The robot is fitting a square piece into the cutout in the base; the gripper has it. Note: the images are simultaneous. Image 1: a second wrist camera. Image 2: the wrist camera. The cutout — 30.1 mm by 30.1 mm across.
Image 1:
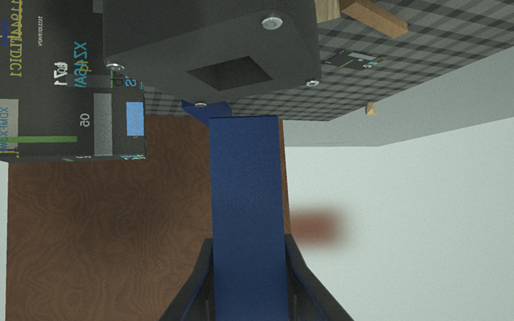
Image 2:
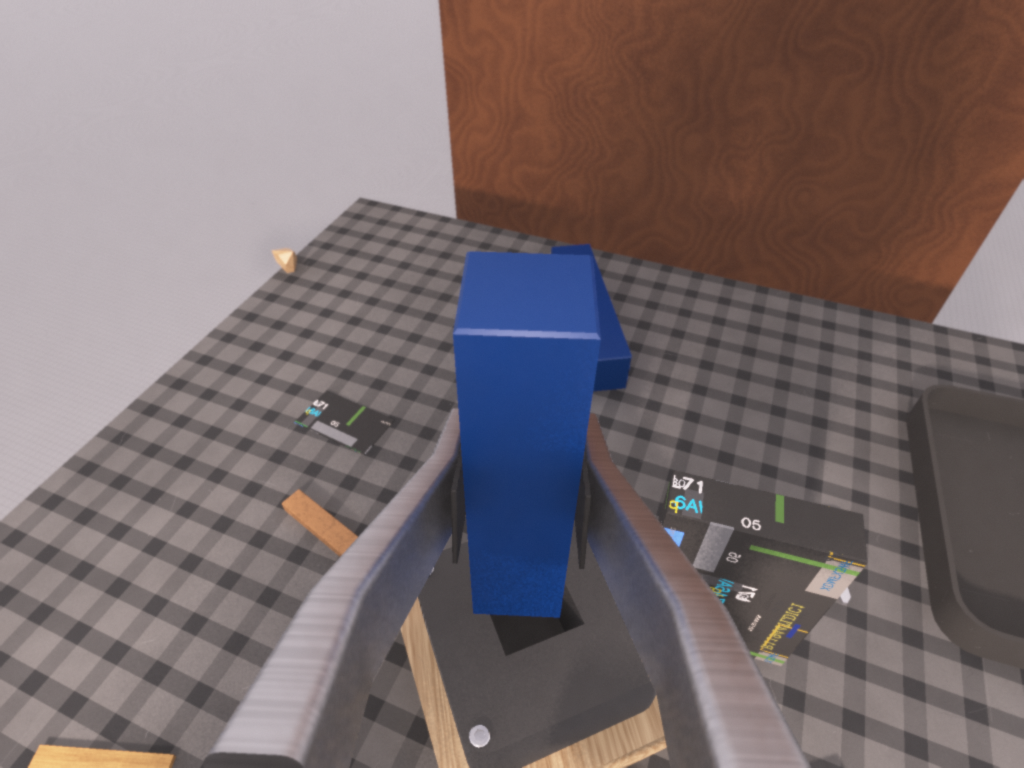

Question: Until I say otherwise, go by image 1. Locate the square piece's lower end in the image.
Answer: [243, 122]
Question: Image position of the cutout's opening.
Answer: [231, 75]
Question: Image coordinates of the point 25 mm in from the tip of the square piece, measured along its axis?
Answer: [246, 178]
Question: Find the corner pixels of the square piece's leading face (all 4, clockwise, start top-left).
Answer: [210, 117], [275, 114], [270, 126], [217, 129]
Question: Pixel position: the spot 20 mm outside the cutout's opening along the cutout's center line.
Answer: [234, 118]
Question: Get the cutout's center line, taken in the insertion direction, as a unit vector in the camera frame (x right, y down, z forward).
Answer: [-0.07, -0.99, 0.10]
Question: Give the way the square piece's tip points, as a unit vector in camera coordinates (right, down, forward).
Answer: [-0.05, -1.00, 0.08]
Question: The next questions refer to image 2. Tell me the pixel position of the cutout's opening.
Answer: [529, 601]
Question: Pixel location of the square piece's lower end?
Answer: [517, 576]
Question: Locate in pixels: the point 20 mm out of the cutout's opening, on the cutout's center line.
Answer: [529, 575]
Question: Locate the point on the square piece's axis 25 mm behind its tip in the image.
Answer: [519, 536]
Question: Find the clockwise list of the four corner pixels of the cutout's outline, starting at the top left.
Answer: [476, 579], [550, 552], [584, 623], [505, 656]
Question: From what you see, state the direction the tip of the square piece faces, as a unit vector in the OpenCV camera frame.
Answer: [-0.01, 0.71, 0.70]
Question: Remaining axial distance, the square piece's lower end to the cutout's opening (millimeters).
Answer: 22.5 mm
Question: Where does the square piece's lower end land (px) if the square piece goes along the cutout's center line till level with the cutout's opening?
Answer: [517, 605]
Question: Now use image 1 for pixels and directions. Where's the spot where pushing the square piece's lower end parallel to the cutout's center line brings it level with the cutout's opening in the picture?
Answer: [240, 73]
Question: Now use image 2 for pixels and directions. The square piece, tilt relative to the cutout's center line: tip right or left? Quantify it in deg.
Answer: 1 deg left
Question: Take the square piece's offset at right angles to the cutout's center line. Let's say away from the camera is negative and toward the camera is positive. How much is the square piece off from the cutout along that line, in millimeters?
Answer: +1.7 mm
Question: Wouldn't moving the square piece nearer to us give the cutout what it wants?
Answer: No
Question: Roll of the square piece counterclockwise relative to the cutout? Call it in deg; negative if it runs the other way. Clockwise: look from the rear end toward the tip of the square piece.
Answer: -24
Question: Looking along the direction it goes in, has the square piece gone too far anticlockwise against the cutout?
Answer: No
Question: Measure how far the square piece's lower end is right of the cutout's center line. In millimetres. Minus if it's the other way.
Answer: -4.1
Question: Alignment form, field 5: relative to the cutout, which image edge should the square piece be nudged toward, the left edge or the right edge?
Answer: Right edge
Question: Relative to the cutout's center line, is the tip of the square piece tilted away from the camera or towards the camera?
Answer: Towards
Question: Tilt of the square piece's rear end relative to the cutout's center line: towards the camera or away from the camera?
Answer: Away
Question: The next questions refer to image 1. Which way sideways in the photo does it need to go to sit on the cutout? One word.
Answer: left
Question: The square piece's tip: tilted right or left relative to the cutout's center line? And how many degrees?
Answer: 1 deg right
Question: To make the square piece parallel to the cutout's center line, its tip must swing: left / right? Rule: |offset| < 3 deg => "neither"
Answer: neither
